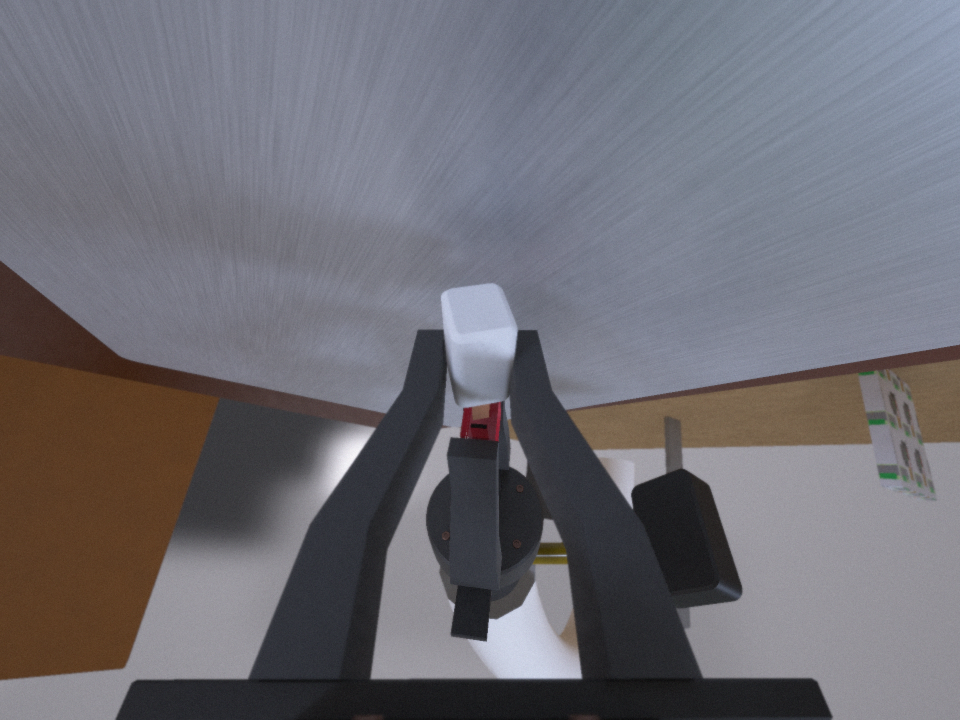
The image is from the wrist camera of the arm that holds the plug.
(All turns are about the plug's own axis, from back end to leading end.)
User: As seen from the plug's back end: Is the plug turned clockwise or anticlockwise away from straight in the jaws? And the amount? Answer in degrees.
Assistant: anticlockwise, 12.4°
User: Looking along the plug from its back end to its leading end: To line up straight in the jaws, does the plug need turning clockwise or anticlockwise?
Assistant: clockwise
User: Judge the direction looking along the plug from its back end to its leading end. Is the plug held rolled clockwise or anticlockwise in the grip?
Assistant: anticlockwise
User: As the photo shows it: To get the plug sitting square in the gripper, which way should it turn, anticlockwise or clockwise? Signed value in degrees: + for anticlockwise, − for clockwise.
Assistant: -12.4
